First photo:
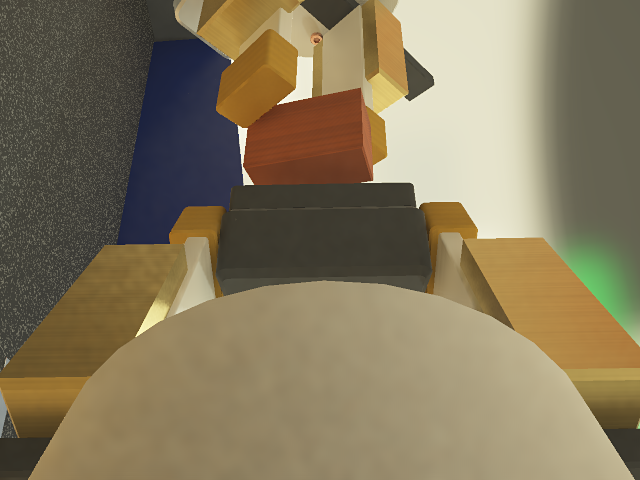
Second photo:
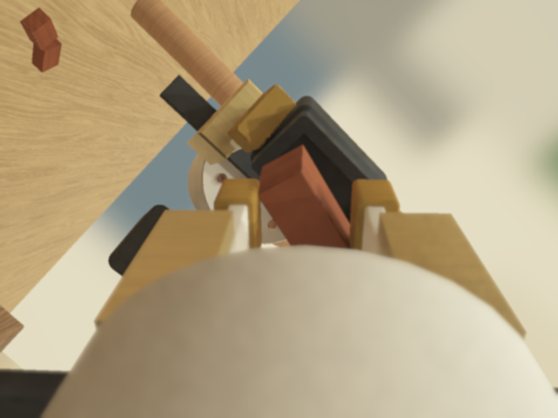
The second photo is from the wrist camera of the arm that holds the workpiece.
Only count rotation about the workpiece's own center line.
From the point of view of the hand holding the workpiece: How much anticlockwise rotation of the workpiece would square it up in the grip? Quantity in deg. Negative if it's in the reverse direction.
-30
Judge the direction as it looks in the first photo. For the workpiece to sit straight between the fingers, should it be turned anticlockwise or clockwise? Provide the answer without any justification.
Anticlockwise
